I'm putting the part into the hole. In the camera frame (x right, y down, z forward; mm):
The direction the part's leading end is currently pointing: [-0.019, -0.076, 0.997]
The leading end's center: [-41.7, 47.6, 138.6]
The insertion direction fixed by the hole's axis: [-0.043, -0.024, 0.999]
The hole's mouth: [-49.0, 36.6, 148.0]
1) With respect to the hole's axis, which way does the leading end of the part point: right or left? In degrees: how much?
1.4° right
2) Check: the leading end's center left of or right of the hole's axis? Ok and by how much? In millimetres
6.9 mm right
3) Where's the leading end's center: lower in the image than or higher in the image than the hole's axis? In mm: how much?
10.8 mm lower
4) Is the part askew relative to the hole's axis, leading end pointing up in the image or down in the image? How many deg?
3.0° up
